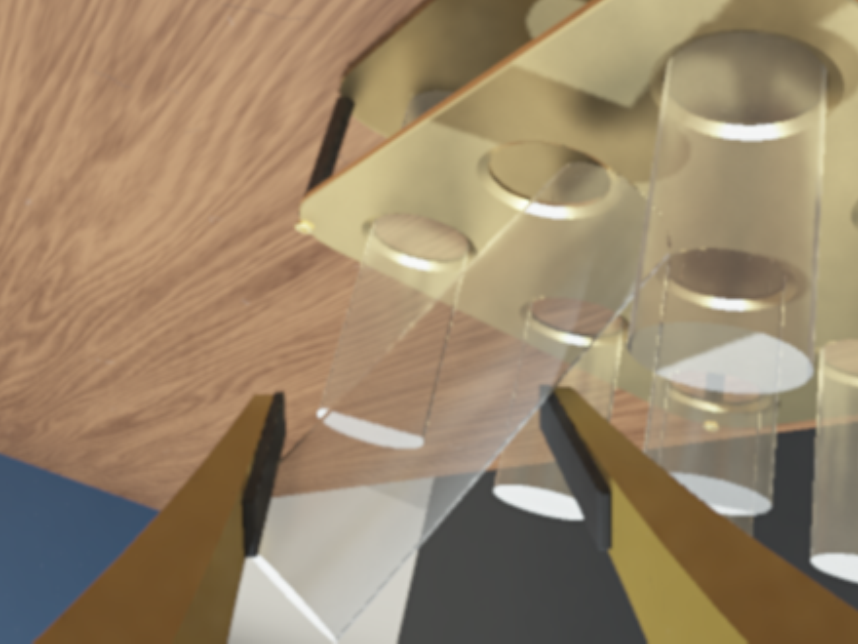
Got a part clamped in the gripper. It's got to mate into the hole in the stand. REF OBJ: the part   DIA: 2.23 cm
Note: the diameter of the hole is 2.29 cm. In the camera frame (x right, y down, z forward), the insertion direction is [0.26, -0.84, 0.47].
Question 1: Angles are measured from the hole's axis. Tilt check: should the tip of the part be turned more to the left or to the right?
left

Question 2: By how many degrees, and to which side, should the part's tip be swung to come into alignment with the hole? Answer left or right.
28 degrees, left

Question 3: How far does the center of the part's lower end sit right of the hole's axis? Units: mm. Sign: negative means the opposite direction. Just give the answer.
+12.1

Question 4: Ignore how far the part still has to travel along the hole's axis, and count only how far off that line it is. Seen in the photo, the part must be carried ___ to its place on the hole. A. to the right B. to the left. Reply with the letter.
B

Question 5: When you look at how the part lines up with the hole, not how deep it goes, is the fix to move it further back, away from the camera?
Yes

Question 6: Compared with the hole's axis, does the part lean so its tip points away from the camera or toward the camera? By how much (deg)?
4° away

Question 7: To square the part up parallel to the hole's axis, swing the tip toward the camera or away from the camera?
toward
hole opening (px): [547, 181]
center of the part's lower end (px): [614, 211]
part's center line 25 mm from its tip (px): [520, 314]
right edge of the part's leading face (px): [666, 245]
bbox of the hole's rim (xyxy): [487, 147, 610, 212]
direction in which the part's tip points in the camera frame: [0.68, -0.63, 0.36]
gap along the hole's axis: 11.6 mm
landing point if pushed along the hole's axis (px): [624, 152]
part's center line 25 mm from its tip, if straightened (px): [592, 351]
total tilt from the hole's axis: 28°
